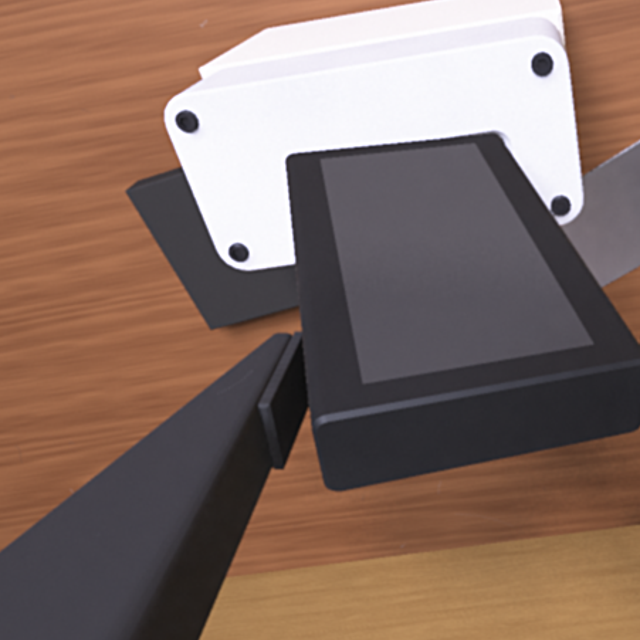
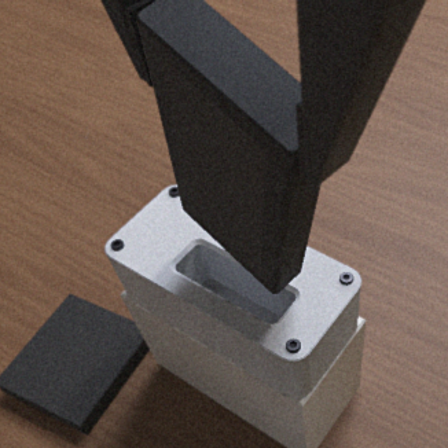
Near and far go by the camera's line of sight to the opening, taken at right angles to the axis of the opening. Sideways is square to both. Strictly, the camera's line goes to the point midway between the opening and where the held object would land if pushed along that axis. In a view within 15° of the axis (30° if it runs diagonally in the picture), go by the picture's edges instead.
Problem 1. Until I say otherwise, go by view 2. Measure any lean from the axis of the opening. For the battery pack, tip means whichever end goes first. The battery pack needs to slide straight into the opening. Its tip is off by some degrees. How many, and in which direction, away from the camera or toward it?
17 degrees, away from the camera.

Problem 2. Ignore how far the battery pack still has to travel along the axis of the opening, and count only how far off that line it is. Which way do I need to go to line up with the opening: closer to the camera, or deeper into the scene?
Closer to the camera.

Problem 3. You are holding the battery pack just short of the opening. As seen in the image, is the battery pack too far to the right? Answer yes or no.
Yes

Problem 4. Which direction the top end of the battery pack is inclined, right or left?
It is inclined to the right.

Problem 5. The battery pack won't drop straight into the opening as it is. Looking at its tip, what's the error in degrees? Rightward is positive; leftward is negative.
-4°

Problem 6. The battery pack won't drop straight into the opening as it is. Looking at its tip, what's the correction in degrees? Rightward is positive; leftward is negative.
+4°

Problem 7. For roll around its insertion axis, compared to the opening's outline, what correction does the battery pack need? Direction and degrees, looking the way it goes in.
Counterclockwise 9°
